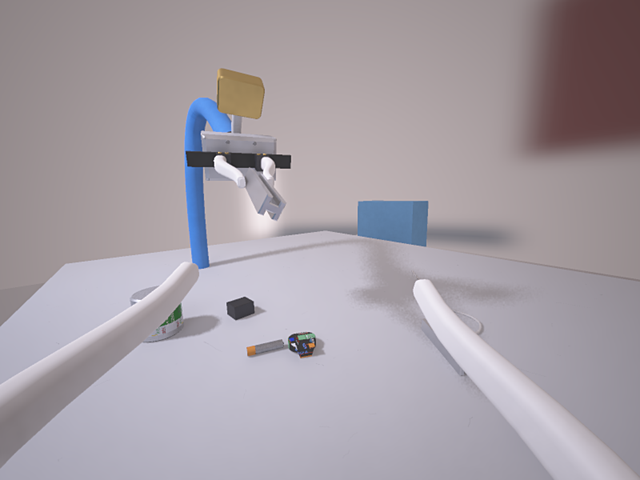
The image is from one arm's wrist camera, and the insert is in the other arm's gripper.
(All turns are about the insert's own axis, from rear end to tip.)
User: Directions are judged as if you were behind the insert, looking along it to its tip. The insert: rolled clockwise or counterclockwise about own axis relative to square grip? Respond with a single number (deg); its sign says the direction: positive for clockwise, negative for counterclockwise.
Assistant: -26.5
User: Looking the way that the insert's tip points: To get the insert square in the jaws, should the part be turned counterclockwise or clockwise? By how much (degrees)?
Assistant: clockwise, 26.5°
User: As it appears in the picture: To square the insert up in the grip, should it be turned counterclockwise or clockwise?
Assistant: counterclockwise
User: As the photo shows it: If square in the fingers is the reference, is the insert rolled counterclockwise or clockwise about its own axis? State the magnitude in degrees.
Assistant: clockwise, 26.5°
